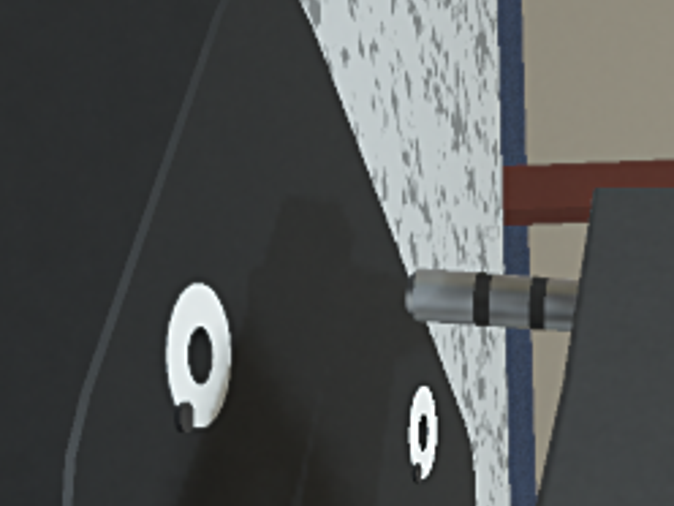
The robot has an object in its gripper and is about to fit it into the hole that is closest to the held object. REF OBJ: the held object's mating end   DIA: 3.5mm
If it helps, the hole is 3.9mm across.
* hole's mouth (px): (199, 355)
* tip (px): (409, 294)
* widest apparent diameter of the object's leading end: 37 px
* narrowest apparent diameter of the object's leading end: 7 px
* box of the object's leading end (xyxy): [406, 275, 413, 312]
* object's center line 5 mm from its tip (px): (489, 299)
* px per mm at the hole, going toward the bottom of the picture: 15.4
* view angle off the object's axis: 79.8°
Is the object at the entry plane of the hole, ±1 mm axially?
no
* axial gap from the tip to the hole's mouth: 13.5 mm
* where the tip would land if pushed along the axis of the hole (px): (194, 289)
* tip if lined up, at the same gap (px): (413, 359)
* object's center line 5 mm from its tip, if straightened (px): (488, 295)
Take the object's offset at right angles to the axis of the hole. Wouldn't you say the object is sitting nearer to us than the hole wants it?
Yes
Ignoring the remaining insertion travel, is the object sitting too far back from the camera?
No.
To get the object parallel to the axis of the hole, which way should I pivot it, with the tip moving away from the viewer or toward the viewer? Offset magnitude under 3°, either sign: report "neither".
away
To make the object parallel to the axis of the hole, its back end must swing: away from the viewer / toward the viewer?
toward
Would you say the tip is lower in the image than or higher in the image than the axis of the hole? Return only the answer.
higher
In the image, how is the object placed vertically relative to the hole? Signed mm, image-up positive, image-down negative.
+4.3 mm
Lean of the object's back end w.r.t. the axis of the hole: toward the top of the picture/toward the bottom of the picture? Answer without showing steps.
down
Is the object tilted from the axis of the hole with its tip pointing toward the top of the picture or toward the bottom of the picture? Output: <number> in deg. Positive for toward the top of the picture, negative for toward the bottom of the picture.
+3.0
